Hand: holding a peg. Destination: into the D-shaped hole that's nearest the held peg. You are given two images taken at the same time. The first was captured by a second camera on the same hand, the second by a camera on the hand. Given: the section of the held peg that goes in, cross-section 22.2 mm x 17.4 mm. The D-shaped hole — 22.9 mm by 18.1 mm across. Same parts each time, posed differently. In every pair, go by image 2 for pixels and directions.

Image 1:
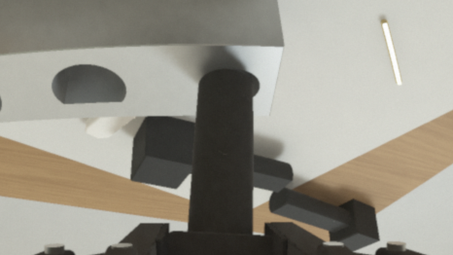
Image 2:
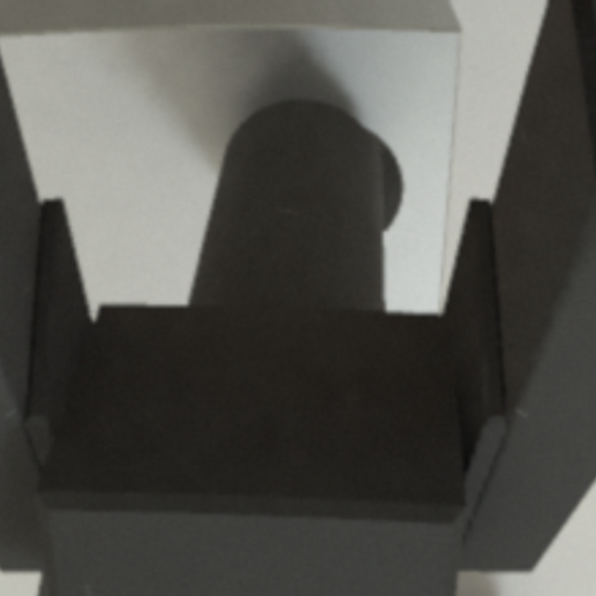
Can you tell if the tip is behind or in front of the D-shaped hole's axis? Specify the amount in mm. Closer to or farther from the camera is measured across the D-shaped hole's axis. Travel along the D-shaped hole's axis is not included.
4.6 mm in front
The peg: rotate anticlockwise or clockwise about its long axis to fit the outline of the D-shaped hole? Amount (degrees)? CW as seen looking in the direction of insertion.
0 deg
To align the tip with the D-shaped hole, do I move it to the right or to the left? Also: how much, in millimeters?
2.8 mm right
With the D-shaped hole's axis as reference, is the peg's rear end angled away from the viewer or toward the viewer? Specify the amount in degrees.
2 deg toward

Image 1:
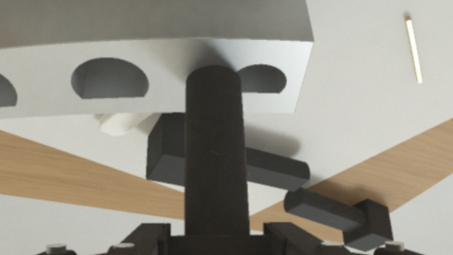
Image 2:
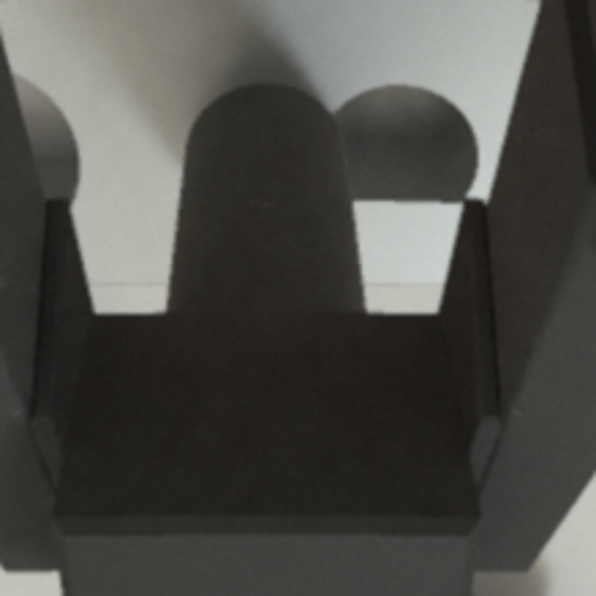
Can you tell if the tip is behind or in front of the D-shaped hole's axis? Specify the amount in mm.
3.0 mm in front
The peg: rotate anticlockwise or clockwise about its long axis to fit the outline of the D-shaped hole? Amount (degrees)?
0 deg
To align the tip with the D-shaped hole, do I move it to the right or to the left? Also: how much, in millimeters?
18.1 mm right
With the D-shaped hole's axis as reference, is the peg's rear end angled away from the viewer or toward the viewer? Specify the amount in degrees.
1 deg away

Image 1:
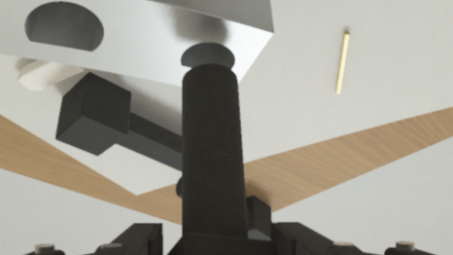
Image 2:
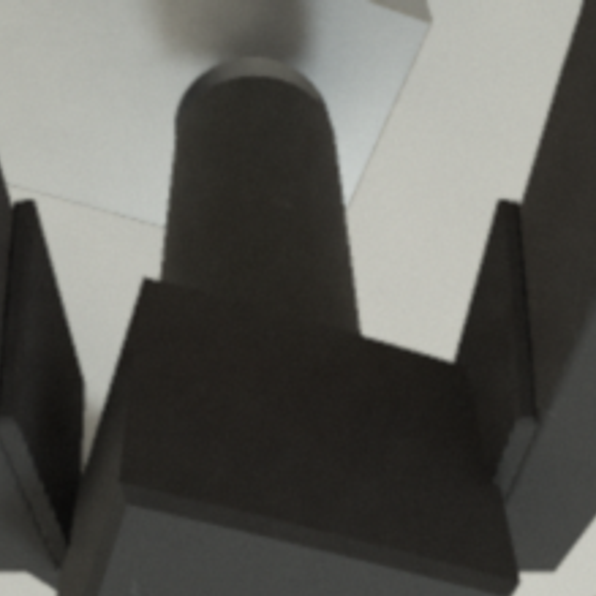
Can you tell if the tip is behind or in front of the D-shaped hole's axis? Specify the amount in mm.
2.4 mm in front
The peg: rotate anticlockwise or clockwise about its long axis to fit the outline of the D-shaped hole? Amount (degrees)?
2 deg clockwise
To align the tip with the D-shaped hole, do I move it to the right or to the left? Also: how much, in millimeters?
0.5 mm left
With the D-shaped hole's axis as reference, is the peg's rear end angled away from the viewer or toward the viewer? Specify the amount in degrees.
1 deg away

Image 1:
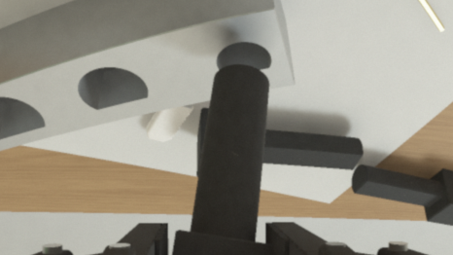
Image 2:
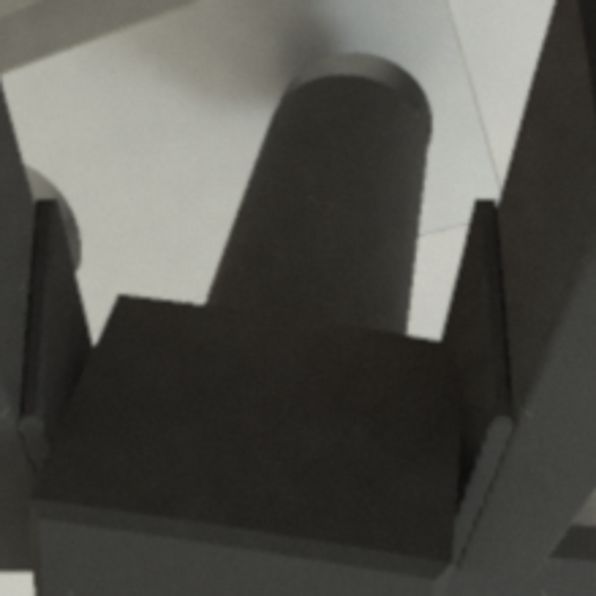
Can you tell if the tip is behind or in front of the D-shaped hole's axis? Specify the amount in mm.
1.4 mm in front
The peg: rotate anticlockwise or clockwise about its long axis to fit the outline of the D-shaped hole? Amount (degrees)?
24 deg anticlockwise
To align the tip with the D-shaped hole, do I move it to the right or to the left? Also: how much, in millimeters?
1.3 mm right
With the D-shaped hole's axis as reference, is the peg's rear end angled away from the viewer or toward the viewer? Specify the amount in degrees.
3 deg away
